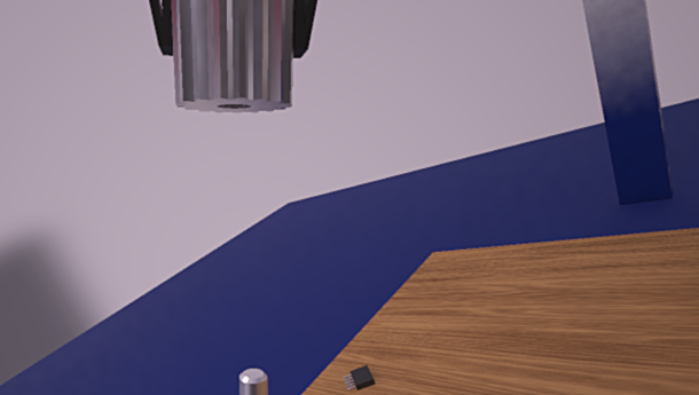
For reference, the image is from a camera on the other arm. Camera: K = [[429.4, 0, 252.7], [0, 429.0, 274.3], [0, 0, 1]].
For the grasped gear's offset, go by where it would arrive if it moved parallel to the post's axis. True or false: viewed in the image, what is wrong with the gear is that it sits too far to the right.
False

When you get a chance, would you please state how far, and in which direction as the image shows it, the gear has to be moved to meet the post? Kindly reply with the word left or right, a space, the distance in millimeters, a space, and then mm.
right 3.5 mm
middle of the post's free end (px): [253, 373]
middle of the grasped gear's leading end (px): [234, 106]
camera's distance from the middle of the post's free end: 10.8 cm
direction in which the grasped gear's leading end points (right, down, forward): [0.00, 0.97, 0.25]

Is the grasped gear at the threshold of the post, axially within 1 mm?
no
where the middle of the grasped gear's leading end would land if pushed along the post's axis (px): [239, 374]
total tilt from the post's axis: 0°
